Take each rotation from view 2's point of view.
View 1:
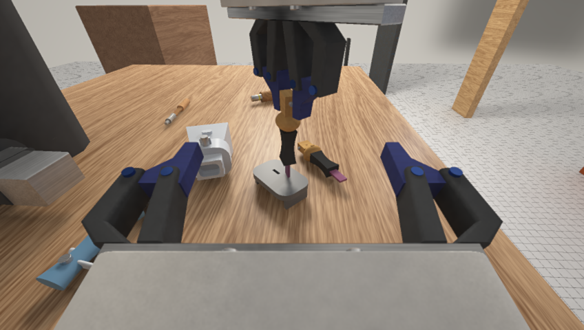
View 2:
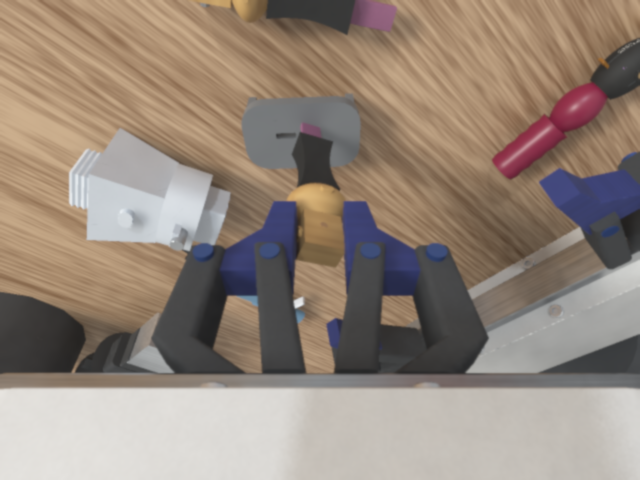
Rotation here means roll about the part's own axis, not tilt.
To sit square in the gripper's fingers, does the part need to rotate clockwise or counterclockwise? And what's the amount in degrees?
20.3° counterclockwise

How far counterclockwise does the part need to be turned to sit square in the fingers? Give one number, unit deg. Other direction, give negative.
20.3
